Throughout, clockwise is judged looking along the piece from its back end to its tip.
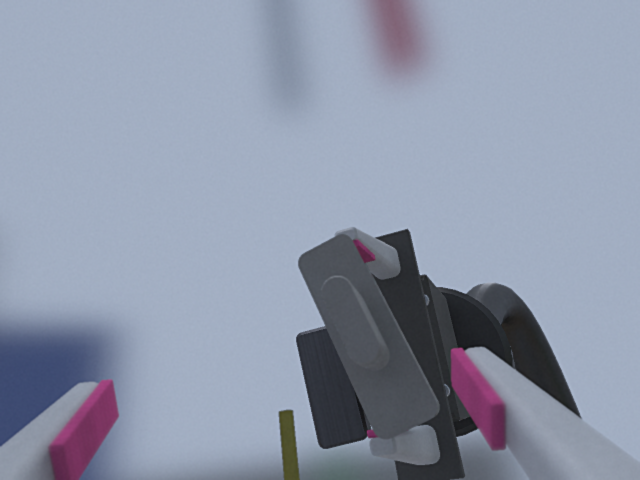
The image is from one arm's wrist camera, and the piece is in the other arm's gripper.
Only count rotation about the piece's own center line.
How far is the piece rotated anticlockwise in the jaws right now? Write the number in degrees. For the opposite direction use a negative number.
-16.2

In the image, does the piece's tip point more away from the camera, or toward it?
Toward

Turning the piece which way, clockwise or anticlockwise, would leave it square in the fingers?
Anticlockwise
